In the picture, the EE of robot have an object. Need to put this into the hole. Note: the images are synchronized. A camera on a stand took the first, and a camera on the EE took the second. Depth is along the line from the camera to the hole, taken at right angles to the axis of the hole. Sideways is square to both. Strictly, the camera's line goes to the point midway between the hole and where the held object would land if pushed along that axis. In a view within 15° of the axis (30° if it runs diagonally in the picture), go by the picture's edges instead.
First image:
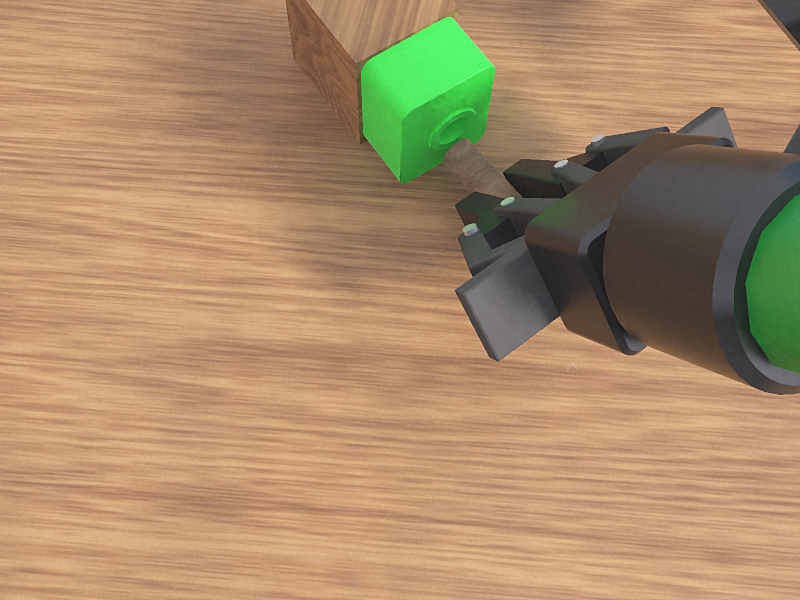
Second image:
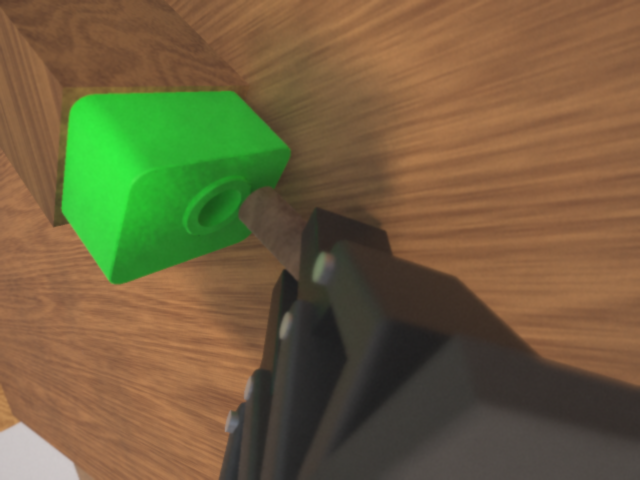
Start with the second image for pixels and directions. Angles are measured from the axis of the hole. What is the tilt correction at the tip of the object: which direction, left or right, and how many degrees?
Right, 2°
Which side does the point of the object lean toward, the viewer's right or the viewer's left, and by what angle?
The viewer's left, 2°
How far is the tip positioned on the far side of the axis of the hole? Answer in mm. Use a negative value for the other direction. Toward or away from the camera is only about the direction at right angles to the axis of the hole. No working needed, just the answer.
6.8
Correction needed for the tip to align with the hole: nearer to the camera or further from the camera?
nearer
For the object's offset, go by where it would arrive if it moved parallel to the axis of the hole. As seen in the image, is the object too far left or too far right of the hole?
Too far right
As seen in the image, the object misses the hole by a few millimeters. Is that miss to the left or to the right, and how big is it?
To the right, 7.6 mm
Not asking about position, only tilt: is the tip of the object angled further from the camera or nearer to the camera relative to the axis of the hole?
further
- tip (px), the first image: x=456, y=151
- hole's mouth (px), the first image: x=453, y=130
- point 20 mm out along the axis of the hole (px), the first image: x=489, y=174
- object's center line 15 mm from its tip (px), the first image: x=484, y=181
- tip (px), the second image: x=256, y=204
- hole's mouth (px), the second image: x=220, y=208
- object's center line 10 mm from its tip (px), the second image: x=281, y=229
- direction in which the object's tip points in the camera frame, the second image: [-0.67, -0.66, 0.33]
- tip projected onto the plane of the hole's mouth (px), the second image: x=252, y=199
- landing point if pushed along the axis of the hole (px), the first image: x=452, y=146
